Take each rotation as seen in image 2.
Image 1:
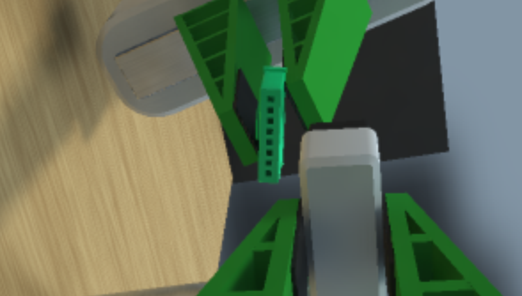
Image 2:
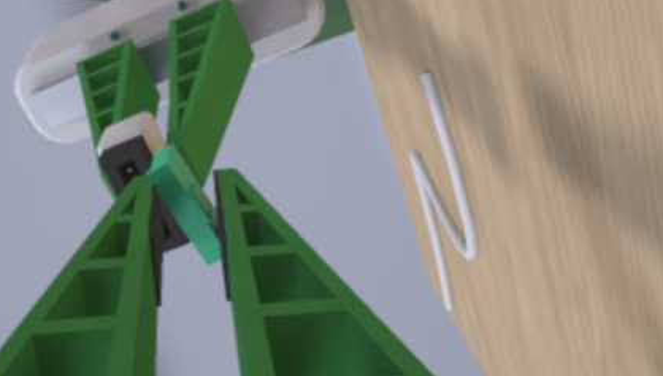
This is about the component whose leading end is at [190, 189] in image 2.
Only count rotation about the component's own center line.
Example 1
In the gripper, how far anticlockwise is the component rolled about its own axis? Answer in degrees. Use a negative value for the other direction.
27
